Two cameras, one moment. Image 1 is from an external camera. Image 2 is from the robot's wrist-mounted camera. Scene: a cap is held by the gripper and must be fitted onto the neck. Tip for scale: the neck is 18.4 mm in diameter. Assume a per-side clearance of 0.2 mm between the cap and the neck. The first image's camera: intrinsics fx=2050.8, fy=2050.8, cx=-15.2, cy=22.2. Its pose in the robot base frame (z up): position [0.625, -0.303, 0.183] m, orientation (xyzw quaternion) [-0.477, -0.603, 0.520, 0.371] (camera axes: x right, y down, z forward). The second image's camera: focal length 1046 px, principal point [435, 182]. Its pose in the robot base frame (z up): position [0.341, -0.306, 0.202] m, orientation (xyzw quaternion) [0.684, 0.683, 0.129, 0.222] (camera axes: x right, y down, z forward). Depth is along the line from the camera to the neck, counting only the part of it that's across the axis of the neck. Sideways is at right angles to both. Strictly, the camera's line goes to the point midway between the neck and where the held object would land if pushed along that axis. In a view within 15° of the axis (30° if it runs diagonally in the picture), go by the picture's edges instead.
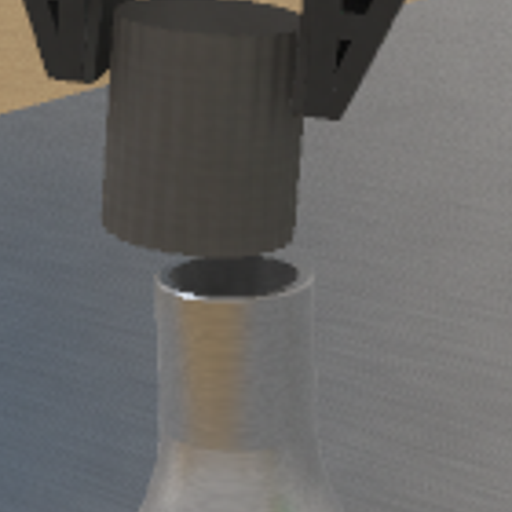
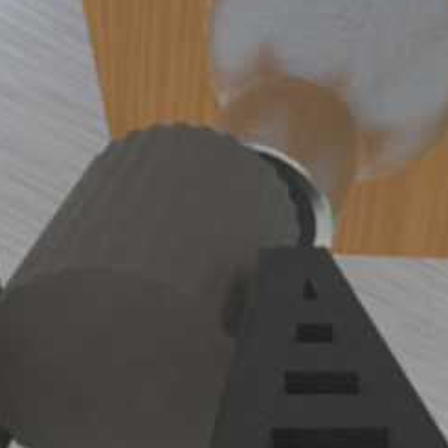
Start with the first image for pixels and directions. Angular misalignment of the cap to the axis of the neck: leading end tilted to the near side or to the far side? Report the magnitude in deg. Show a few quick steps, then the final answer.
If it were straight, the cap would be seen about 74° from end-on
It's seen about 73° from end-on
Its back end leans 74 - 73 = 1° to the near side, so its leading end points to the far side
Final answer: 1 deg to the far side
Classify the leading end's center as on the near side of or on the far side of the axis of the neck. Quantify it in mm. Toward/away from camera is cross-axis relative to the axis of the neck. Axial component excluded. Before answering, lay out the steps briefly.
The first image: leading end at [197, 227], neck at [233, 274]
The second image: leading end at [189, 222], neck at [248, 220]
Let g be the gap along the axis, d the offset away from the first image's camera, and s the offset to the right in the first image
s ≈ -4.1 mm
In the first image it looks 5.5 mm out along the axis: 0.95 g + 0.3 d = 5.5
In the second image it looks 3.0 mm out along the axis: 0.58 g - 0.62 d - 0.53 s = 3.0
Solving: g = 4.8 mm, d = 3.2 mm
Final answer: 3.2 mm to the far side
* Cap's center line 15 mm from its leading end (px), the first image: [205, 104]
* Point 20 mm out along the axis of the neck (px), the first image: [229, 107]
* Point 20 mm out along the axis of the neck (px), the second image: [186, 333]
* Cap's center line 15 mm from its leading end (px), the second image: [149, 307]
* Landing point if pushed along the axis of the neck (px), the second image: [203, 199]
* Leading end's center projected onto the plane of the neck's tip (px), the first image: [198, 266]
